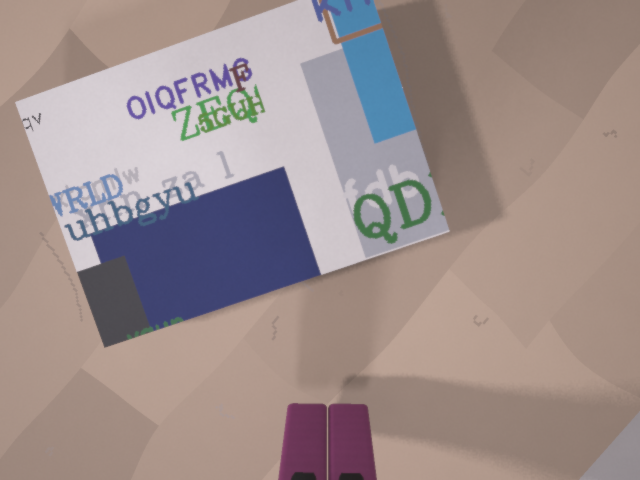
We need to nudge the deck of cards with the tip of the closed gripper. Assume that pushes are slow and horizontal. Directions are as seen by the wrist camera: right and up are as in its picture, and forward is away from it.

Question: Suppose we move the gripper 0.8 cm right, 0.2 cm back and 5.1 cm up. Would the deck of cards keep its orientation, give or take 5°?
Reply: No

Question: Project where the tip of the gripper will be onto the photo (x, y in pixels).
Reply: (360, 217)
